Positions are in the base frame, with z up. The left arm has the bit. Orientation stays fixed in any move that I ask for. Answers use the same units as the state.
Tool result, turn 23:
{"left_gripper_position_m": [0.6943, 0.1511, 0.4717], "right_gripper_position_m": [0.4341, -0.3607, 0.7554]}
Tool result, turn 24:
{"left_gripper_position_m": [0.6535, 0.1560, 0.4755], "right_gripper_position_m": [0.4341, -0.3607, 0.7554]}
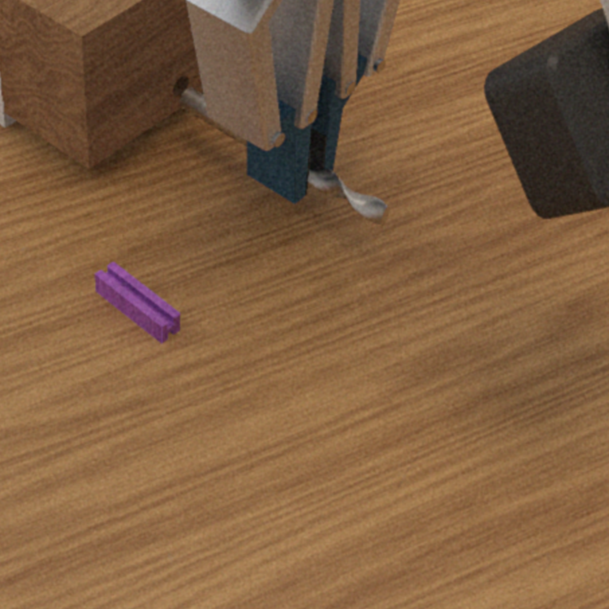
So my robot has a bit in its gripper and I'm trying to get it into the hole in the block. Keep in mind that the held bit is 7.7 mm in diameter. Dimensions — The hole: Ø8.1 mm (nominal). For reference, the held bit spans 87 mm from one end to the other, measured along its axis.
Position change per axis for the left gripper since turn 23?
[-0.0408, 0.0049, 0.0038]
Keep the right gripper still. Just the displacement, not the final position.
[0.0000, 0.0000, 0.0000]
